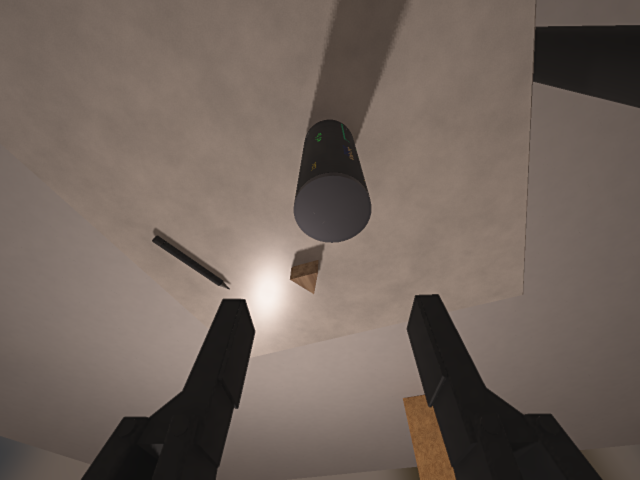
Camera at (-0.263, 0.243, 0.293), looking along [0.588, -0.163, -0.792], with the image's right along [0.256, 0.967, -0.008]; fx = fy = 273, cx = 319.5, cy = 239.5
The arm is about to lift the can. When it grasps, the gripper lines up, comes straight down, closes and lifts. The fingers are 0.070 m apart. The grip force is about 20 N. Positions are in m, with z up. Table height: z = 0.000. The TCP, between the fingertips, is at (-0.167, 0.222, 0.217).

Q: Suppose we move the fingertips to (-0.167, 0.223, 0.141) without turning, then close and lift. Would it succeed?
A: No.

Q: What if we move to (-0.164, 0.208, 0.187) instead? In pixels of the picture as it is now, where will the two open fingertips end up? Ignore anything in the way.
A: (241, 275) and (370, 272)

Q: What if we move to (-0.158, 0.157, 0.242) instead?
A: (106, 398) and (269, 397)

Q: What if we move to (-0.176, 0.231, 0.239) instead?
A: (253, 345) and (452, 342)

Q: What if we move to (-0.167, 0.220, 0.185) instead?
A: (260, 265) and (391, 262)

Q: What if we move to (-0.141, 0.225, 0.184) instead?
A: (284, 294) and (404, 292)

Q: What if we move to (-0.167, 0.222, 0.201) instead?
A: (258, 287) and (401, 284)

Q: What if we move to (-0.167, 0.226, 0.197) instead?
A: (266, 281) and (408, 278)

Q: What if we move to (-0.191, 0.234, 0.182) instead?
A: (269, 220) and (415, 215)
